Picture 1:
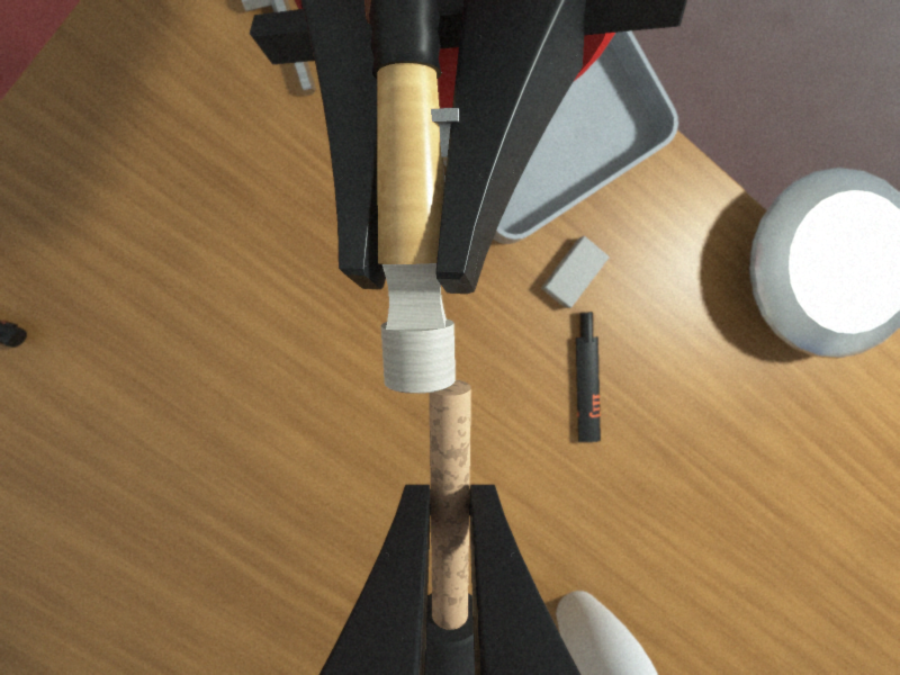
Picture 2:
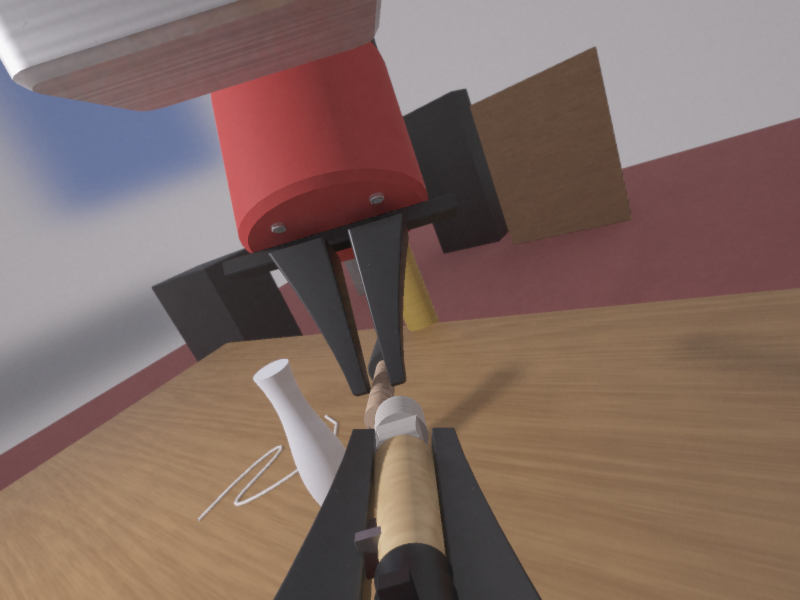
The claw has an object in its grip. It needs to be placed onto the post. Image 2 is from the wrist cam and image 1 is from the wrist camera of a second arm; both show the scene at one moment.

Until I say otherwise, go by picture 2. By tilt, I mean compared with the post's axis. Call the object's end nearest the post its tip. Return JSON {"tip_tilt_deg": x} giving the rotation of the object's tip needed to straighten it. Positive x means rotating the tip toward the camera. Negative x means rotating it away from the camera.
{"tip_tilt_deg": -3}
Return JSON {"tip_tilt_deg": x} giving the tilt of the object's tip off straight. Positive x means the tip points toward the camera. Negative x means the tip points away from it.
{"tip_tilt_deg": 3}
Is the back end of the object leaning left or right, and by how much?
Right, 3°
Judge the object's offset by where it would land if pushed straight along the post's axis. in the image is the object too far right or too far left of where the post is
too far right
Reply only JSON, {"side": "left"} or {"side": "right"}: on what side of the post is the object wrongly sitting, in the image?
{"side": "right"}
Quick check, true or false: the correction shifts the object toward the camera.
False
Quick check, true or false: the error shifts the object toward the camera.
True
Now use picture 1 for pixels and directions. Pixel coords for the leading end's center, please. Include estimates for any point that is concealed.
(419, 381)
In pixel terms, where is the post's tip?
(449, 387)
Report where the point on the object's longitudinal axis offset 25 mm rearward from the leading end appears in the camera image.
(414, 251)
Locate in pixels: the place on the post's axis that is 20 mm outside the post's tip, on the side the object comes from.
(449, 284)
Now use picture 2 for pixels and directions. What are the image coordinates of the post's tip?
(378, 419)
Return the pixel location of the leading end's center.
(399, 418)
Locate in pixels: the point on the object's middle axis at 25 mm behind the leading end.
(404, 467)
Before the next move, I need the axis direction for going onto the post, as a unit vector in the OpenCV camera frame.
[0.00, -0.08, 1.00]
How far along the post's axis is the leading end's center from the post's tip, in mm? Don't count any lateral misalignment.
0.6 mm
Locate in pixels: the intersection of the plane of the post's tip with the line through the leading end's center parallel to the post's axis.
(399, 418)
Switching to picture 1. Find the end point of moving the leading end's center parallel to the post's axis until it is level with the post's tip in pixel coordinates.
(420, 384)
